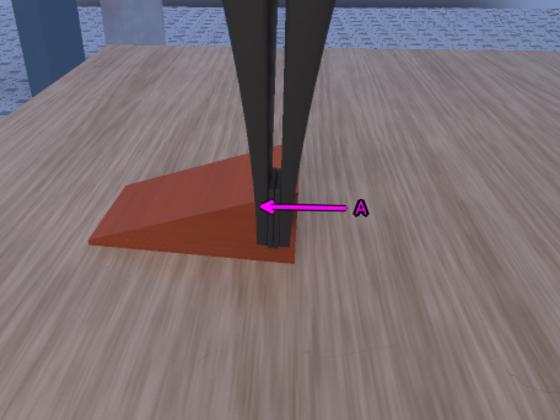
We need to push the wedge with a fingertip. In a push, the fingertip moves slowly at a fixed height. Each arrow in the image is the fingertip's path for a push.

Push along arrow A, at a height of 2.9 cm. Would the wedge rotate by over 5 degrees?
Yes
